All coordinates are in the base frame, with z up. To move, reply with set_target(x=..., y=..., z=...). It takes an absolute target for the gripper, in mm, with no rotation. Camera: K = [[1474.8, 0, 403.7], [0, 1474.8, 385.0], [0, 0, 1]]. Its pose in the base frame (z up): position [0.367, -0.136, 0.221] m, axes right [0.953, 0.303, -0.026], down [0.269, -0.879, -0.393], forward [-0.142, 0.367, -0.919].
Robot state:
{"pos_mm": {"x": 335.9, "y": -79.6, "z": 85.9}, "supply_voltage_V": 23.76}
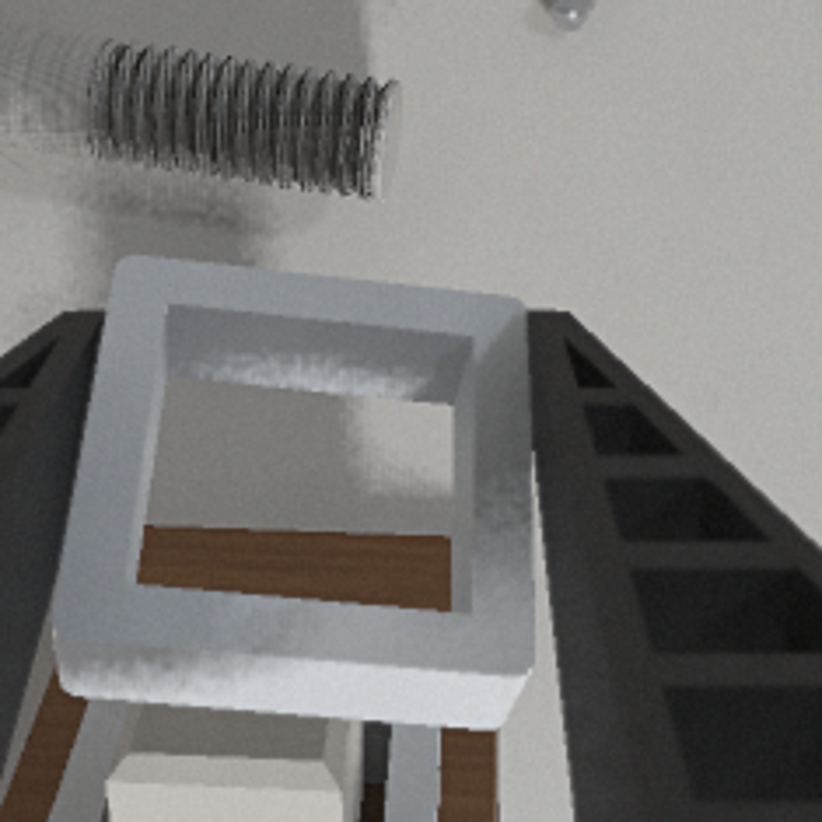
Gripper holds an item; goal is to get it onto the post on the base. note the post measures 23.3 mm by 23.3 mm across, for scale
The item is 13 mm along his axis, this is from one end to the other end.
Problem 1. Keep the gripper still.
set_target(x=335.9, y=-79.6, z=85.9)

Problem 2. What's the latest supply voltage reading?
23.76 V
